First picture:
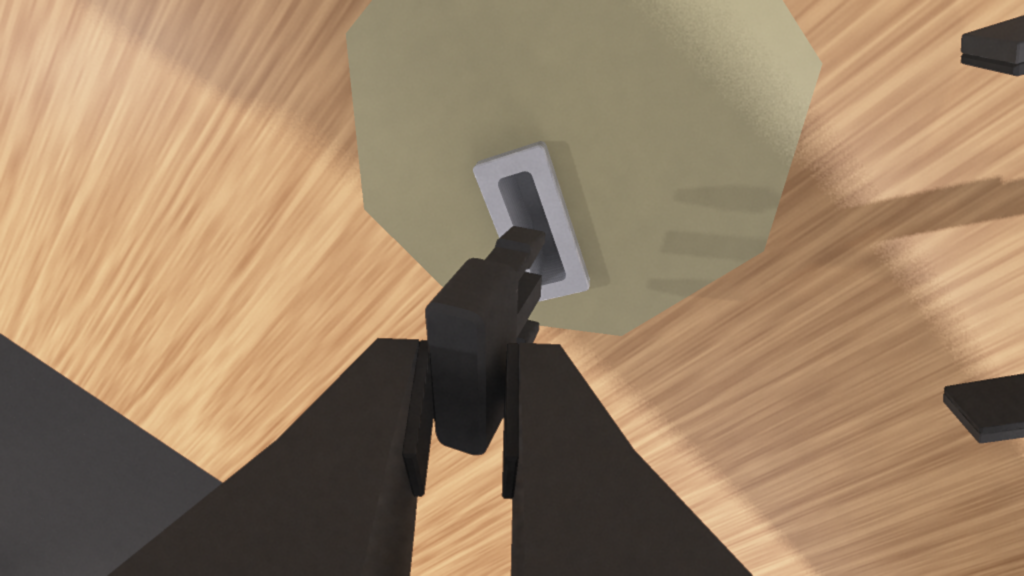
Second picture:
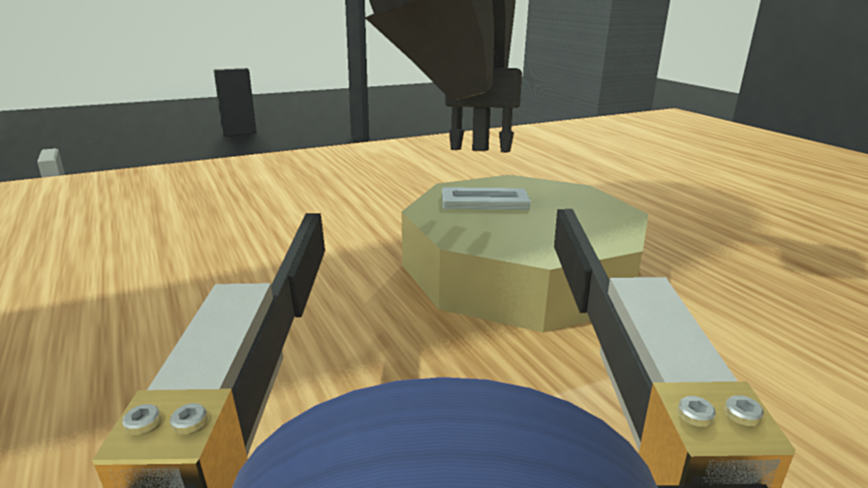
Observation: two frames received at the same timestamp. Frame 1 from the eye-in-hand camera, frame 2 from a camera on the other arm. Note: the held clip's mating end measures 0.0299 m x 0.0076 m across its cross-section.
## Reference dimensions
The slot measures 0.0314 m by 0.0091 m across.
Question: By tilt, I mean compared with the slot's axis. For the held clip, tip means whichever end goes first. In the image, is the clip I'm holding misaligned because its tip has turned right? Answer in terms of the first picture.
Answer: Yes
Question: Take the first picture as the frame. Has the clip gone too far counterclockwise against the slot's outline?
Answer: No
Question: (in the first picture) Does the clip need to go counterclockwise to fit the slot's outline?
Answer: Yes
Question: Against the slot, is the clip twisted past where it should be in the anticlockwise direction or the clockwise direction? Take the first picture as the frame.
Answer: clockwise
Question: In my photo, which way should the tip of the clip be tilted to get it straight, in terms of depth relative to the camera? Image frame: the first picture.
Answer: Away from the camera
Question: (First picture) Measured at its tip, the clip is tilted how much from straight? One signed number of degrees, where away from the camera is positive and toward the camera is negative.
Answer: -6°
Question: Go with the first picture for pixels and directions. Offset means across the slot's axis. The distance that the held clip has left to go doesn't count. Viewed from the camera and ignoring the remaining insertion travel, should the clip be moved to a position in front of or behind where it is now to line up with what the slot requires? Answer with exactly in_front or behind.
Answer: in_front
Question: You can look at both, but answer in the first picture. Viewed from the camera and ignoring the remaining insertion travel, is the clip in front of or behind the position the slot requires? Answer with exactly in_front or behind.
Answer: behind
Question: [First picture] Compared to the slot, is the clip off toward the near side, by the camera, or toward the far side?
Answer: Toward the far side, 2.8 mm.
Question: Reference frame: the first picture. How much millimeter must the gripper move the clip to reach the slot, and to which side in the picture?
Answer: 1.9 mm to the left
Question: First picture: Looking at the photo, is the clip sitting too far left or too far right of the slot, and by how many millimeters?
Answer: Too far right, 1.9 mm
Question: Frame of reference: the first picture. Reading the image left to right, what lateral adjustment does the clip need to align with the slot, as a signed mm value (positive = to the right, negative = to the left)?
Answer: -1.9 mm
